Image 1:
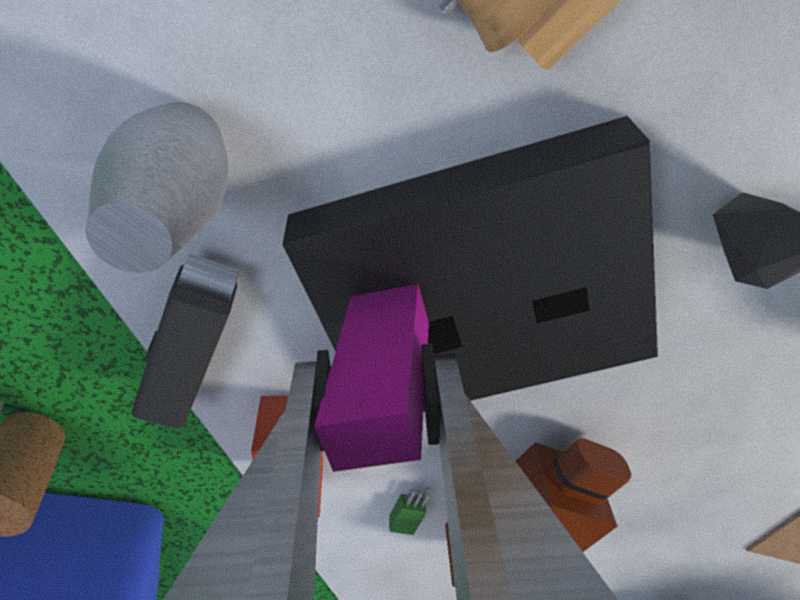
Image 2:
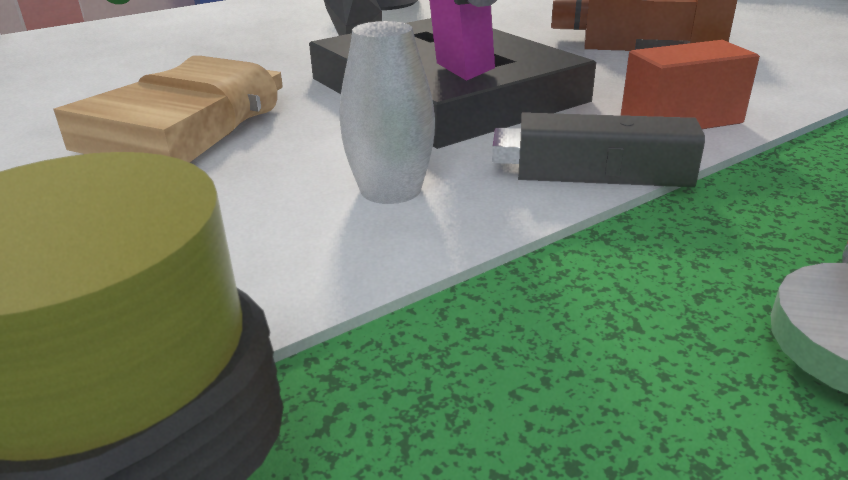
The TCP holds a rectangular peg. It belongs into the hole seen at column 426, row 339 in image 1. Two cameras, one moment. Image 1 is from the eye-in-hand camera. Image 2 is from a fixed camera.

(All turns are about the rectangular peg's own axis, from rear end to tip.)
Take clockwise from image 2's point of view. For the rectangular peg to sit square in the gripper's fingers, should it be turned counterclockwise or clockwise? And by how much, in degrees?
clockwise, 12°

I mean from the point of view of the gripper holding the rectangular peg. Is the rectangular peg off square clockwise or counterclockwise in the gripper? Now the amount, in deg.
counterclockwise, 12°

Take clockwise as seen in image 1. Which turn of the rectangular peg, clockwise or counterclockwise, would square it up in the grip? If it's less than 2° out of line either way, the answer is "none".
clockwise

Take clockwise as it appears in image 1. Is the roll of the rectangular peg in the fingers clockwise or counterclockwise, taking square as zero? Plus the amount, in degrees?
counterclockwise, 12°

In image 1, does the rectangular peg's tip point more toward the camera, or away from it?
away
